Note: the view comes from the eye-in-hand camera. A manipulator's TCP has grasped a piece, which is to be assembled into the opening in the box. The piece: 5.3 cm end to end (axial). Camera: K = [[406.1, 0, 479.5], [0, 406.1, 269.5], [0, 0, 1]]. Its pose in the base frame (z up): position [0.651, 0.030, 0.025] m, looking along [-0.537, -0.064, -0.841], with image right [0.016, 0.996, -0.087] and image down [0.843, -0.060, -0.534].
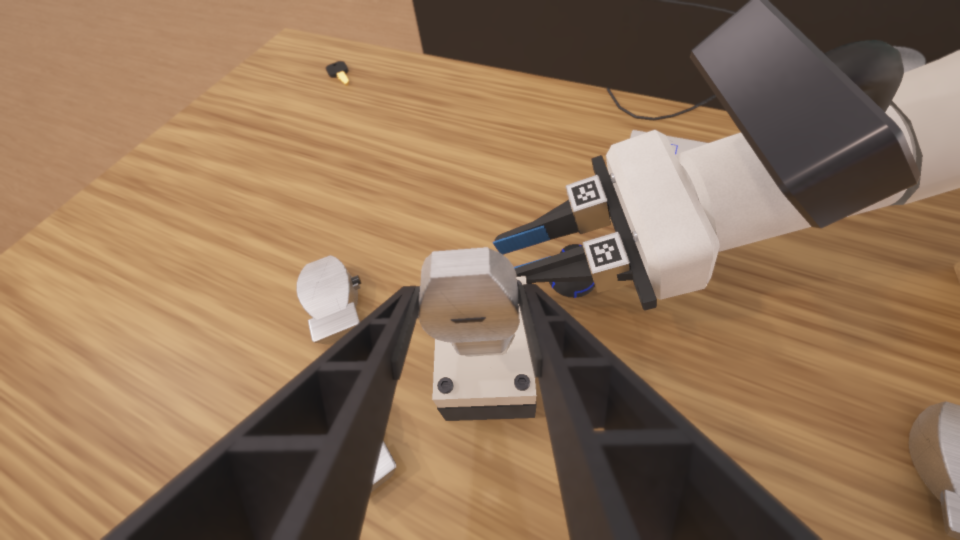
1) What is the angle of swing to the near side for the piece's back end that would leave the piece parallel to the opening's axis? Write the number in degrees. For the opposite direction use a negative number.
2
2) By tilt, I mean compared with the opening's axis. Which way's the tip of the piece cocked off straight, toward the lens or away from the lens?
Toward
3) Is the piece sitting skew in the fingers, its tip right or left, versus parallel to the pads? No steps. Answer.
right
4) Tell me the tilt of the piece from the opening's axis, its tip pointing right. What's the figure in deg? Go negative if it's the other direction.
1
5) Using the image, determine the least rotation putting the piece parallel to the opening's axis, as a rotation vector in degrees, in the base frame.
[-1, 2, 0]
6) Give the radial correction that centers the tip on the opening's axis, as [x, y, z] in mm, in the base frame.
[-10.3, -0.1, 0.0]
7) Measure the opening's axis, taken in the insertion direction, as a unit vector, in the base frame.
[0.00, 0.00, -1.00]
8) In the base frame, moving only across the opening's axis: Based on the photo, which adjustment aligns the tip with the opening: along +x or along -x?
-x
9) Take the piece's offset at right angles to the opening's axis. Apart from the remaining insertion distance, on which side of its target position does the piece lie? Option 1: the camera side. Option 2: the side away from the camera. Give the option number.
1
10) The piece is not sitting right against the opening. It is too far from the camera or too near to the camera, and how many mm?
Too near to the camera, by 10.2 mm.
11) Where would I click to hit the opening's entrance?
(485, 344)
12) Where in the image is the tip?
(480, 343)
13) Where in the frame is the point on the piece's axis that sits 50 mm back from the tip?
(461, 269)
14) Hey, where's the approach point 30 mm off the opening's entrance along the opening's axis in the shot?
(479, 314)
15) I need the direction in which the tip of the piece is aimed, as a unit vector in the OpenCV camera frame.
[0.11, 0.56, 0.82]
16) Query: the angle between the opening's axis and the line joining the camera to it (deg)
22°
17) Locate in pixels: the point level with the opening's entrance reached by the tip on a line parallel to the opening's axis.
(485, 366)
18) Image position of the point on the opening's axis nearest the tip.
(480, 318)
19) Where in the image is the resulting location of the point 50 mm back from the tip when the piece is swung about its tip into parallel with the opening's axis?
(465, 274)
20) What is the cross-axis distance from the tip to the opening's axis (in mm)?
10.3 mm
